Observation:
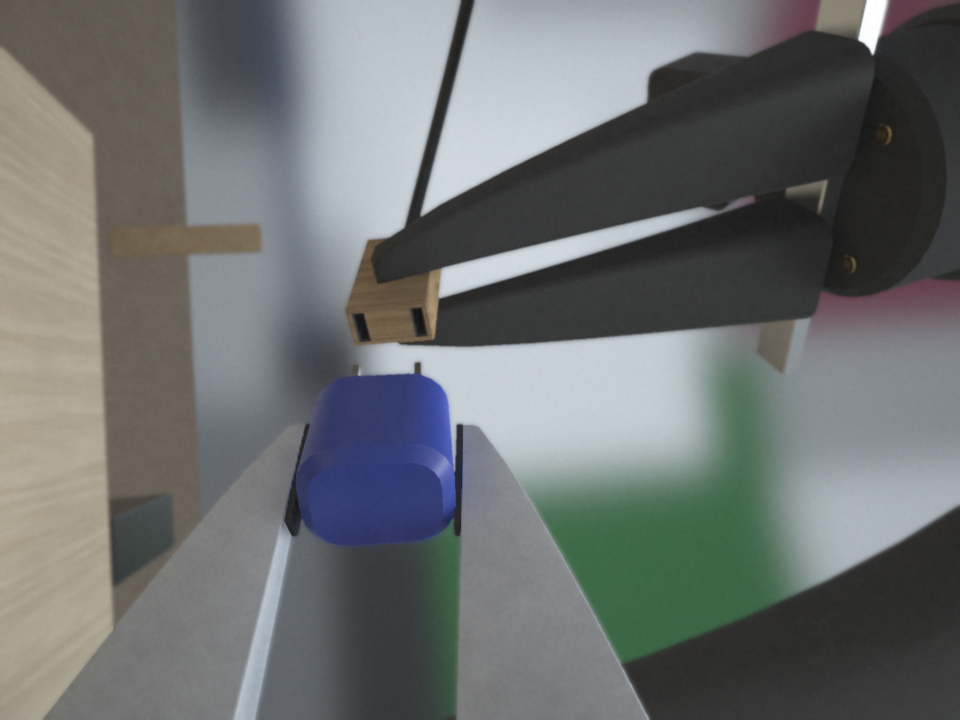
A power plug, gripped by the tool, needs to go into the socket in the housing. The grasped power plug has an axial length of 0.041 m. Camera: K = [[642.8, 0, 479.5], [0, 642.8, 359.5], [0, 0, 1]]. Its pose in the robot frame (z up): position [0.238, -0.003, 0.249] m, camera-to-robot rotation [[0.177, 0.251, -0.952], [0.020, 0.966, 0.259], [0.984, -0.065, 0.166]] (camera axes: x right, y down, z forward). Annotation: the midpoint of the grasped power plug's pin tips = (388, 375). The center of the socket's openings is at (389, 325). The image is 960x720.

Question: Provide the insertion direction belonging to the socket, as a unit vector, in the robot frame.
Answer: [-0.91, -0.38, 0.18]
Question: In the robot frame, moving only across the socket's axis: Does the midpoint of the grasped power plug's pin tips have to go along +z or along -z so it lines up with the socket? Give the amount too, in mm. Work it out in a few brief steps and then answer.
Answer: Move right ≈ -1.8 mm, along [0.09, 0.24, 0.97]
Move farther from the camera ≈ -5.6 mm, along [-0.41, 0.89, -0.19]
z: -1.8 × 0.97 + -5.6 × -0.19 = -0.7 mm
=> -z, 0.7 mm
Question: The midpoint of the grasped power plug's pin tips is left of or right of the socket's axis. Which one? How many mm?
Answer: Right, 1.8 mm
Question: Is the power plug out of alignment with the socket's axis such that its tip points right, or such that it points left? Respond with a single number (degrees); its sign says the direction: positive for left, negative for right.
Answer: 3
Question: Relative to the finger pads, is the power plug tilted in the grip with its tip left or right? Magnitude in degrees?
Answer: Left, 5 degrees
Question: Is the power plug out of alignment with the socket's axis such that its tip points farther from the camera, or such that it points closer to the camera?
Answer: Farther
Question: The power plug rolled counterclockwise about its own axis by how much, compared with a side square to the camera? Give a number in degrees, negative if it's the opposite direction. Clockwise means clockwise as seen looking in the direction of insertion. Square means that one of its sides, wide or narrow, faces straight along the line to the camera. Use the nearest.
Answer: 9
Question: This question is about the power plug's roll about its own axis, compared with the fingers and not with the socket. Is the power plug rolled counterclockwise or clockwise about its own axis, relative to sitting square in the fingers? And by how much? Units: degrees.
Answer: Counterclockwise, 1 degree
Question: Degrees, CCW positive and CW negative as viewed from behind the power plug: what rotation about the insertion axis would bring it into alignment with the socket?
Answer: 6°
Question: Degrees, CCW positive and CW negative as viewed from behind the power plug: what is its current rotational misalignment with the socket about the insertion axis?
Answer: -6°
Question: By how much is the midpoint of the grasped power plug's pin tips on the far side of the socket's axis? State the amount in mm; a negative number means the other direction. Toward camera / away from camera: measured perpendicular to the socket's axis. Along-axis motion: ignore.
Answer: 5.6
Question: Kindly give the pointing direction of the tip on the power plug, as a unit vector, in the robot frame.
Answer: [-0.97, -0.22, 0.10]
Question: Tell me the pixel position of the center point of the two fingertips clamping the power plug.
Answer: (386, 431)
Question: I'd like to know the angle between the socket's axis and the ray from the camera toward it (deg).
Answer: 35 degrees
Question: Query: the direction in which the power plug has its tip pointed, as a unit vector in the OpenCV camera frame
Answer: [-0.08, -0.46, 0.88]
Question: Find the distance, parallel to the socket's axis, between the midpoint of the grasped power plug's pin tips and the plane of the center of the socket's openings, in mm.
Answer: 10.3 mm
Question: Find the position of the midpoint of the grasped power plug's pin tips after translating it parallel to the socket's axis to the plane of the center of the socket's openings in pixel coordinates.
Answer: (393, 346)
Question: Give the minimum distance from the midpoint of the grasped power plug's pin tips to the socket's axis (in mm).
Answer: 5.8 mm
